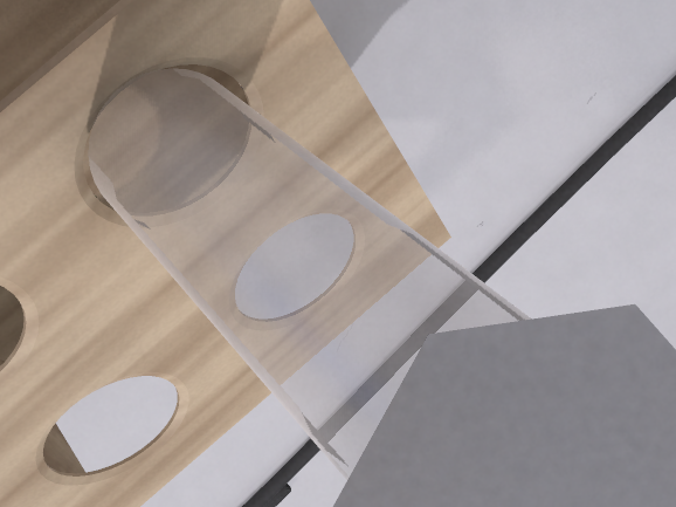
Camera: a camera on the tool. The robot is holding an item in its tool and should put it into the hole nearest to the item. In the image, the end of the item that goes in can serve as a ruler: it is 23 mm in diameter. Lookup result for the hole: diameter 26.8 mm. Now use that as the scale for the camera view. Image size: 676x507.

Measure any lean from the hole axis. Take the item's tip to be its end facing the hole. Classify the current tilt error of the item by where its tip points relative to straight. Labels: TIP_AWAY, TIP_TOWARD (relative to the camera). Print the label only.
TIP_AWAY
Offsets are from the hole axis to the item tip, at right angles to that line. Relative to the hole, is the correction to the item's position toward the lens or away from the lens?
Away from the lens
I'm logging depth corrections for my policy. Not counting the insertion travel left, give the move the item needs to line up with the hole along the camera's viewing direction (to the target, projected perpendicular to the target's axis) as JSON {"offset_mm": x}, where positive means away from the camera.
{"offset_mm": 4.1}
